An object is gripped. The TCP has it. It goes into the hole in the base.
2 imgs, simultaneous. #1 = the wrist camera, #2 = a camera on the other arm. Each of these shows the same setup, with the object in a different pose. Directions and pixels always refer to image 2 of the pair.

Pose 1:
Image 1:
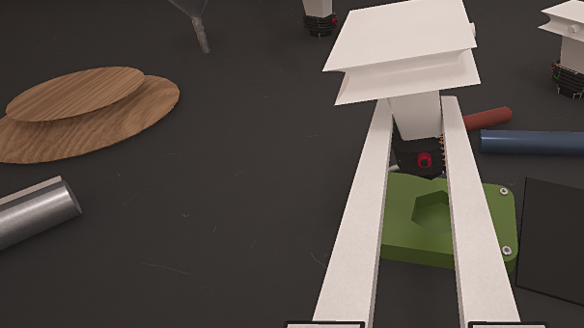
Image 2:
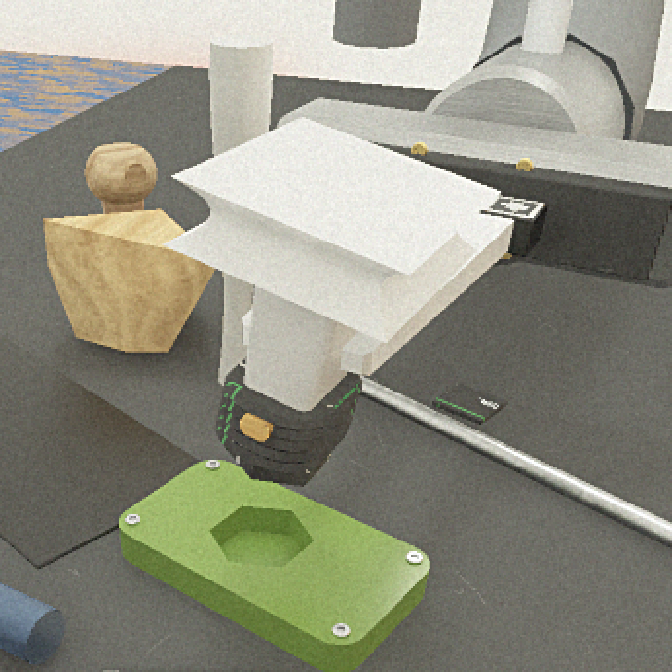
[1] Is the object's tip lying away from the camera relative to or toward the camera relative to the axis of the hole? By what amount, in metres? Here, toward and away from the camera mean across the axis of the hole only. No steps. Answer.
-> Toward, 0.006 m

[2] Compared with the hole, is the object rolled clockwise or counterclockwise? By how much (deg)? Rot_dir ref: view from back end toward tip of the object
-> Counterclockwise, 9°

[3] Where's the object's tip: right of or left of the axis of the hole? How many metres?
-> Right, 0.003 m
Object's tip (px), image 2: (275,454)

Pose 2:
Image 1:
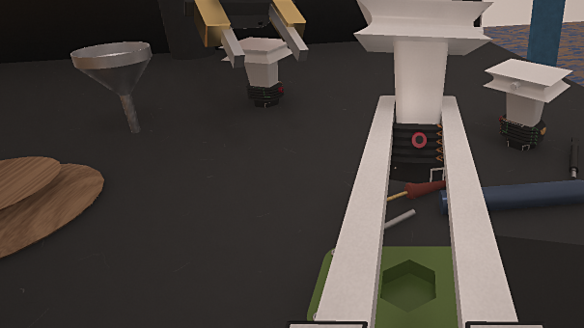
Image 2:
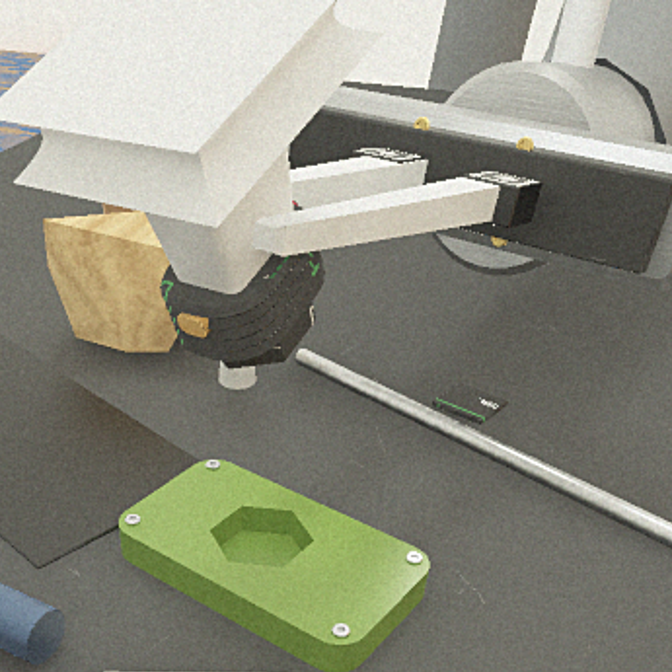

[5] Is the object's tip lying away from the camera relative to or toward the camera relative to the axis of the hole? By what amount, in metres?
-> Away, 0.002 m

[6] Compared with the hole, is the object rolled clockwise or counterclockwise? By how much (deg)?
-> Counterclockwise, 3°

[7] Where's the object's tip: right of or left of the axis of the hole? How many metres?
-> Left, 0.003 m
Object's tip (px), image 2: (259,331)

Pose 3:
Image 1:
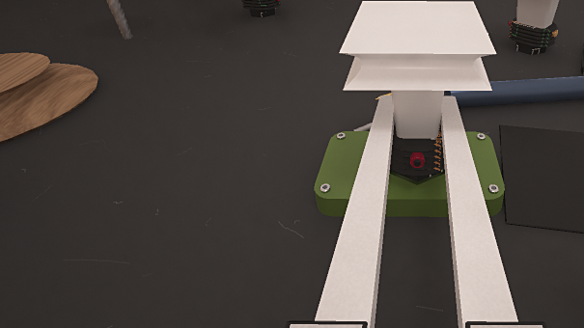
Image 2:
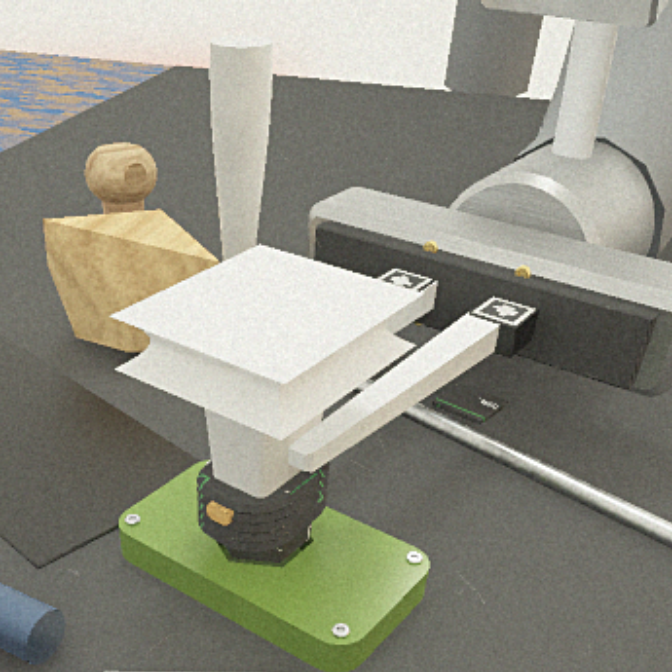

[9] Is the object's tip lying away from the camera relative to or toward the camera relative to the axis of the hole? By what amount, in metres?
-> 0.000 m

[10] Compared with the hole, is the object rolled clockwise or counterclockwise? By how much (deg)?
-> 0°

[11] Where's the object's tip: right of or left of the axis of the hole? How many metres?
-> 0.000 m
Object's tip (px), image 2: (261,534)

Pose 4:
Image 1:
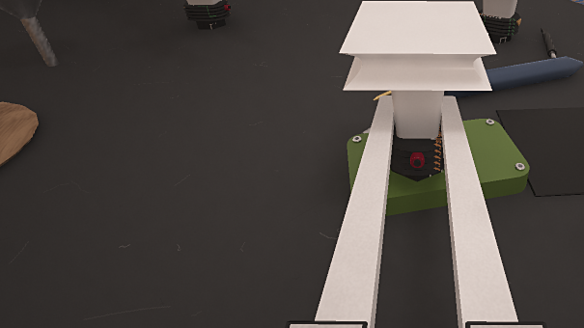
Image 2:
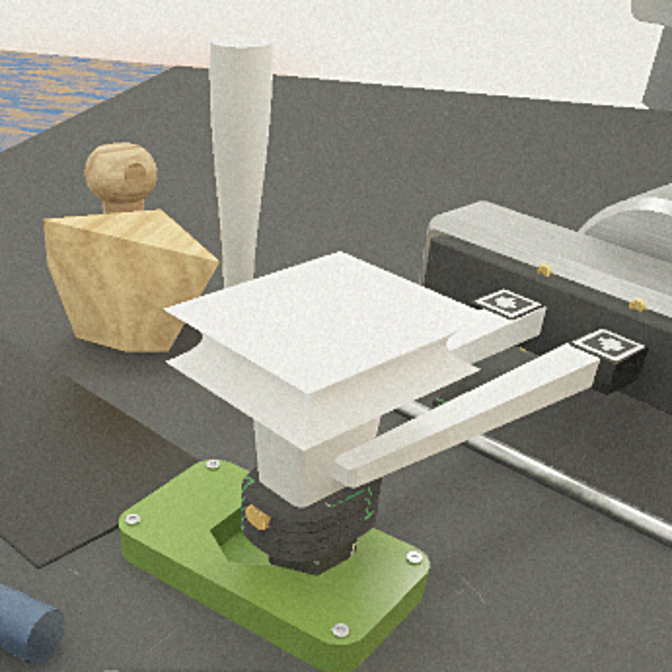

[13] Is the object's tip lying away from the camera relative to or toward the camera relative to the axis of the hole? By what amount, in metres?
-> Toward, 0.004 m

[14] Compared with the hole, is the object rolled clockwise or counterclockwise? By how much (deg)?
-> Clockwise, 13°

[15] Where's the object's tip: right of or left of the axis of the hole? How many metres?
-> Right, 0.013 m
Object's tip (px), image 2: (306,545)

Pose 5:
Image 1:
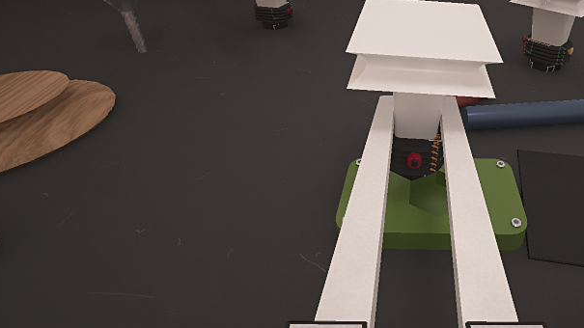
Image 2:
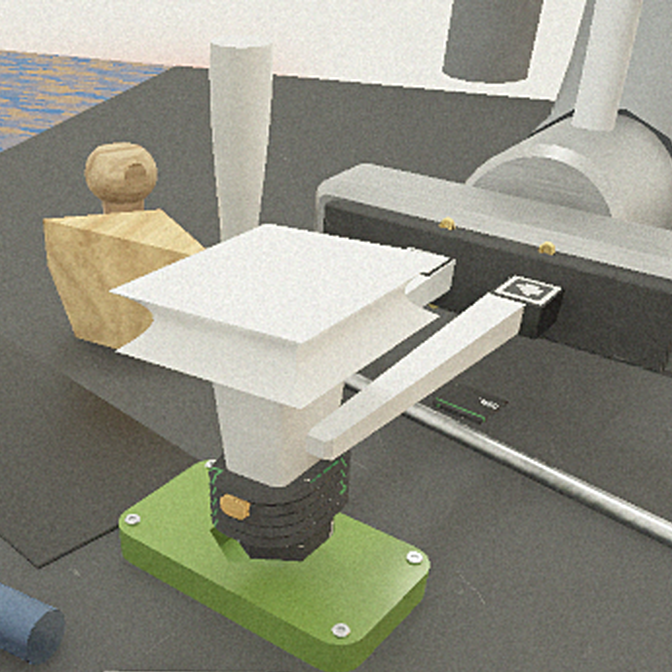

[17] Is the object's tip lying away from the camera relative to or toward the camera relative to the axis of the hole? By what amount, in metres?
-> Toward, 0.014 m

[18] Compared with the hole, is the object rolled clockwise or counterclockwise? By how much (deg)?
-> Counterclockwise, 1°

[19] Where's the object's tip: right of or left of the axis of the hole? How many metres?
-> Right, 0.005 m
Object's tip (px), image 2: (280,534)
